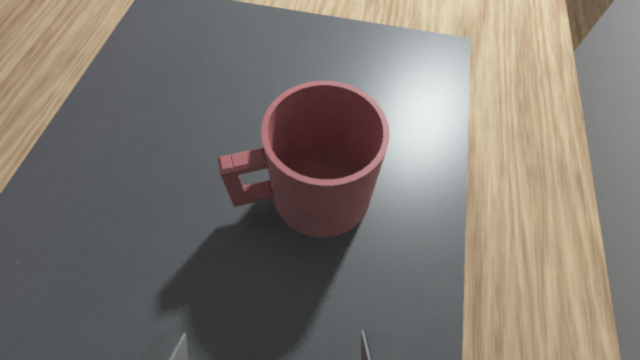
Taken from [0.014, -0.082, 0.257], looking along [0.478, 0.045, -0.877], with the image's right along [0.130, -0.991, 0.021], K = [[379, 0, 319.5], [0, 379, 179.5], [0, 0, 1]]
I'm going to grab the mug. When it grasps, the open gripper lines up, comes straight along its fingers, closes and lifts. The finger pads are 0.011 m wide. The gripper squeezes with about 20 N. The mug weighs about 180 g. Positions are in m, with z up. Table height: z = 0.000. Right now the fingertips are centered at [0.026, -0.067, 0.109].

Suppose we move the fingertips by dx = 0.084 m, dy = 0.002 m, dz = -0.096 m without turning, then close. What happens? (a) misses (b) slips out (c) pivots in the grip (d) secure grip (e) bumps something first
e

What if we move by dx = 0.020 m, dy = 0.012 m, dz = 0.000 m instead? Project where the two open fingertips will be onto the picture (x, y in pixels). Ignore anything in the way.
[173, 285] and [335, 283]

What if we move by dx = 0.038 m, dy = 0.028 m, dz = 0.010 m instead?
[139, 228] and [300, 226]
